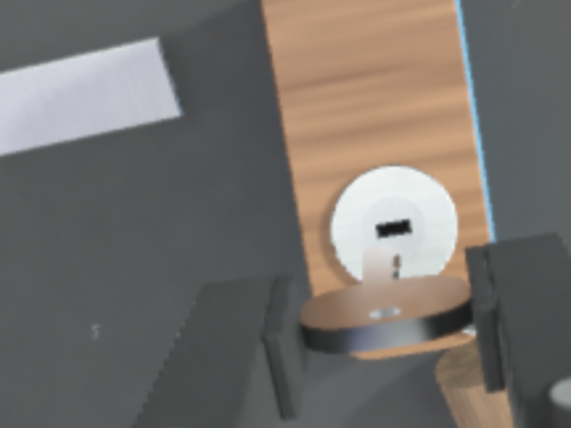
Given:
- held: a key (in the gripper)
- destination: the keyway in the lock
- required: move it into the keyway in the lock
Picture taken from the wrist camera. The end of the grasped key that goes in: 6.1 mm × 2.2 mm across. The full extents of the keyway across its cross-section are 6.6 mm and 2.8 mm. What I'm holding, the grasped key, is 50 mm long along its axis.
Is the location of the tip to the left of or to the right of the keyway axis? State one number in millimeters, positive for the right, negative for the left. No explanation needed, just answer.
-1
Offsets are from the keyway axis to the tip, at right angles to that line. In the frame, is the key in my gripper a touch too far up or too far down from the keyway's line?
down
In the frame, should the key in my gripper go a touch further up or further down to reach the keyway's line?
up
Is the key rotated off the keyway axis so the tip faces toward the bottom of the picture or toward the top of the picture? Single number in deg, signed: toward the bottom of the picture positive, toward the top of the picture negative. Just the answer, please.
-6.7
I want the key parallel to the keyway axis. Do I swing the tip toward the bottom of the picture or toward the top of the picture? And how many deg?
6.7° down
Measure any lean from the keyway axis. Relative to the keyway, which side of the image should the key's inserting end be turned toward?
Right
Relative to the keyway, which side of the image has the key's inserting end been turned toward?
Left
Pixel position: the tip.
[381, 251]
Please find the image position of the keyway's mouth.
[393, 228]
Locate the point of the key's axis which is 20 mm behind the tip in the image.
[383, 279]
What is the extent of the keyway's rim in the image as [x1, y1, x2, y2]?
[374, 218, 412, 239]
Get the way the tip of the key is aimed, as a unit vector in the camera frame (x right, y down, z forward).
[0.01, -0.29, 0.96]
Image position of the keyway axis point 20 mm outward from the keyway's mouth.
[389, 236]
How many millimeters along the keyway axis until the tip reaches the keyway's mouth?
Hard to tell when looking along the axis: probably 19 to 40 mm. A side view would settle it.
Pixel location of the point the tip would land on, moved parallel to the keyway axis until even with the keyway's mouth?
[387, 240]
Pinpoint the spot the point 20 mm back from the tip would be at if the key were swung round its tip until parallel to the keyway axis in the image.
[375, 263]
